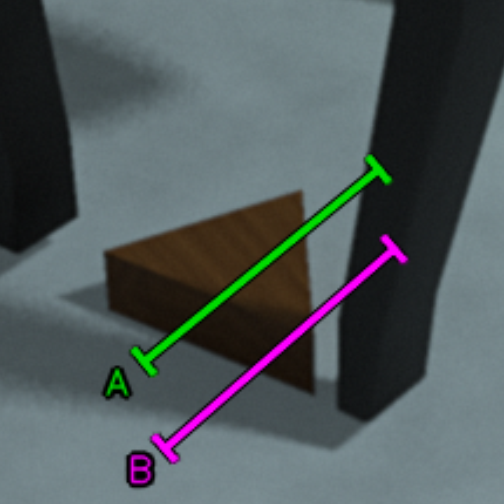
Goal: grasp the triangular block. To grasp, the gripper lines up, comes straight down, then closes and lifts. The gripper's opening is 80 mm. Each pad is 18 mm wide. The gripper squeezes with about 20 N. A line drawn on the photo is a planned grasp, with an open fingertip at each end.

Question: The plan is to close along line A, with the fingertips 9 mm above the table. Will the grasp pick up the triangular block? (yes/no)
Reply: yes
